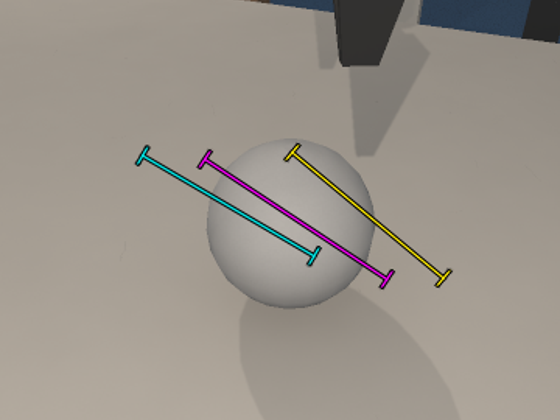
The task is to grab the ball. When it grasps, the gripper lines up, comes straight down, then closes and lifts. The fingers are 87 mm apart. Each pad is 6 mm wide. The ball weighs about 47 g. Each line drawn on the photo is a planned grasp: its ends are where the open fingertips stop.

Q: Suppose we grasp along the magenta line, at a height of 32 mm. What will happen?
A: It's held firmly, and lifts cleanly.
